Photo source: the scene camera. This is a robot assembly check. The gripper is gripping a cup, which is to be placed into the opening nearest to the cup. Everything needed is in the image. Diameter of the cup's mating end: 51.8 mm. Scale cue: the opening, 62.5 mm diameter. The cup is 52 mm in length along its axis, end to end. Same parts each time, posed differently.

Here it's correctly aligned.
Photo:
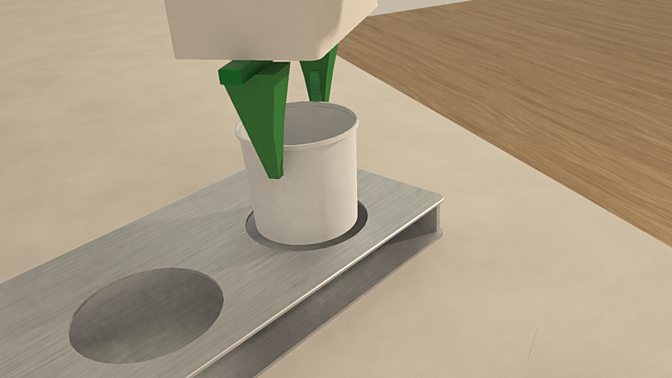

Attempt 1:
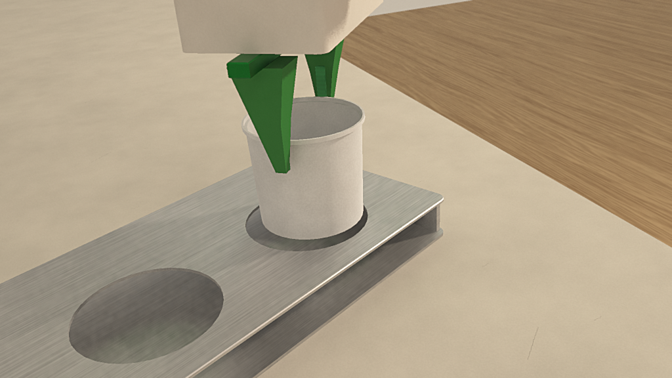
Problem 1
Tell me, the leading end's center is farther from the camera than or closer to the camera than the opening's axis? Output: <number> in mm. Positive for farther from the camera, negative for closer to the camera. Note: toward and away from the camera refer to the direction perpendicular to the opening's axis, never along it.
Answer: 1.4
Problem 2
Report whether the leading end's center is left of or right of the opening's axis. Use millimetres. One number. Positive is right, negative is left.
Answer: 3.2

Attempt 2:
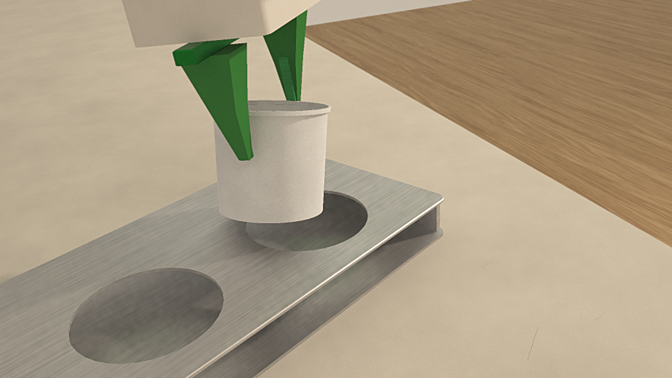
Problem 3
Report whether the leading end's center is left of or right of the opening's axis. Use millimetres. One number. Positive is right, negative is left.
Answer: -17.2

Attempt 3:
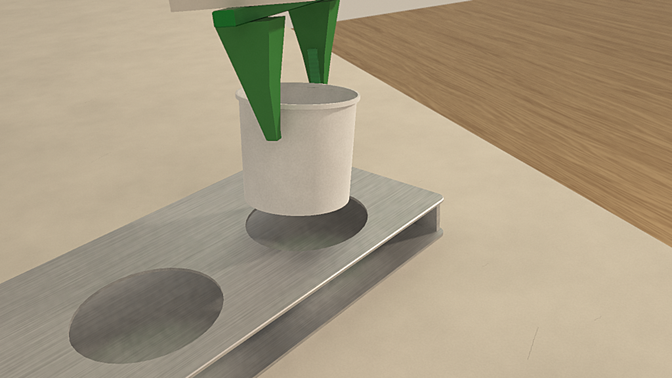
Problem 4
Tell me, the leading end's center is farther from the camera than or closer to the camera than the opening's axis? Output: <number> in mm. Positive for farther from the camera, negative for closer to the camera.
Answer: -1.5
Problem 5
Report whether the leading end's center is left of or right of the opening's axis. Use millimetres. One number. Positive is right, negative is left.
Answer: -3.7

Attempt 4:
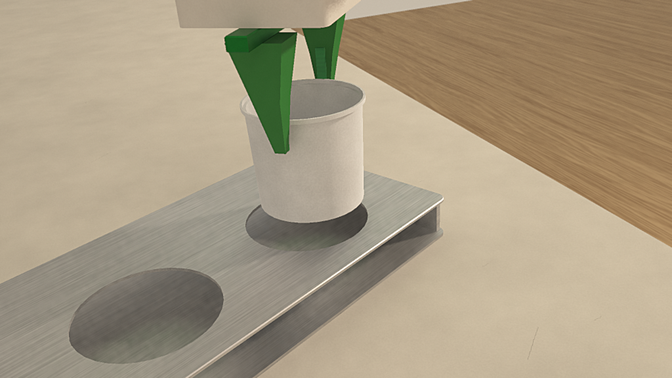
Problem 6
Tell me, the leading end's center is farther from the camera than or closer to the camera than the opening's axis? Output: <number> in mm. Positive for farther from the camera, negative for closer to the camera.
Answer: 0.7
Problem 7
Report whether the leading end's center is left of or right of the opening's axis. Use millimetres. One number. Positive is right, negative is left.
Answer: 3.9
